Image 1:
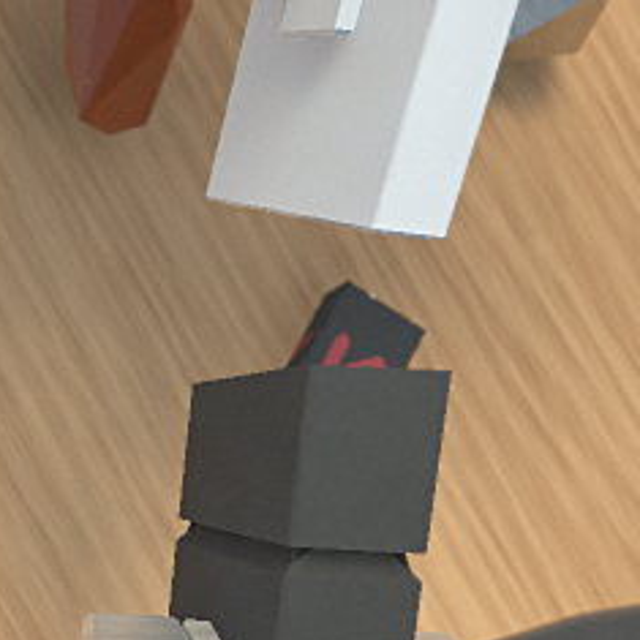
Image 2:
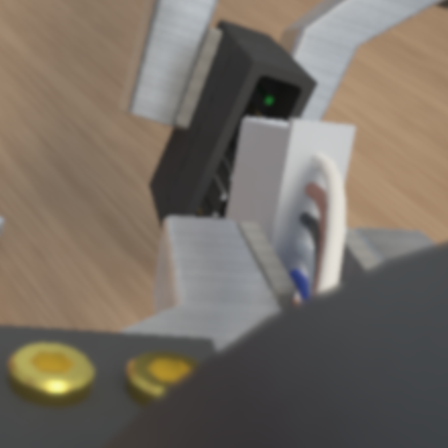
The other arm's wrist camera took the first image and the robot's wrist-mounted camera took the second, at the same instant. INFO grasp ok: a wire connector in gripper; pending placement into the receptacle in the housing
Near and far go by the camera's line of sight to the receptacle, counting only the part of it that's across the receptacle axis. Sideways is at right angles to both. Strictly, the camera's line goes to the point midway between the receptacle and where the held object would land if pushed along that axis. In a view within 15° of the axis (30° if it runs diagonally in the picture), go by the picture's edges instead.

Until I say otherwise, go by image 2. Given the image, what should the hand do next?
Tilt the wire connector's rear end 6 deg to the left and 13 deg away from the viewer, pivoting on its leading end. Roll it 12 deg clockwise, as seen from its rear end. Move the wire connector 2 mm to the right and 2 mm toward the viewer. Then slide it straight in.
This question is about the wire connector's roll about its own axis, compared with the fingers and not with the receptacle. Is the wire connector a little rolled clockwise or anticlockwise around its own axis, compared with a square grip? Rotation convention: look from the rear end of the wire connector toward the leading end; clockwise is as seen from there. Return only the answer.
clockwise
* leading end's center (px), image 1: x=310, y=218
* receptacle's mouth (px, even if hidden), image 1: x=302, y=378
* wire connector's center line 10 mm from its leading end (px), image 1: x=348, y=76
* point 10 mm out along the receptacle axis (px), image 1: x=318, y=242
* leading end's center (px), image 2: x=246, y=223
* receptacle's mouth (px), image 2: x=239, y=172
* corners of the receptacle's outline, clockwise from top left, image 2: x=260, y=73, x=304, y=87, x=219, y=264, x=179, y=251
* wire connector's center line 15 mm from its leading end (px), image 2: x=272, y=242
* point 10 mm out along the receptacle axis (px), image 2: x=252, y=198
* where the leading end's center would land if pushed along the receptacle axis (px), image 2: x=230, y=190
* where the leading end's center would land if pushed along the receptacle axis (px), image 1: x=291, y=379
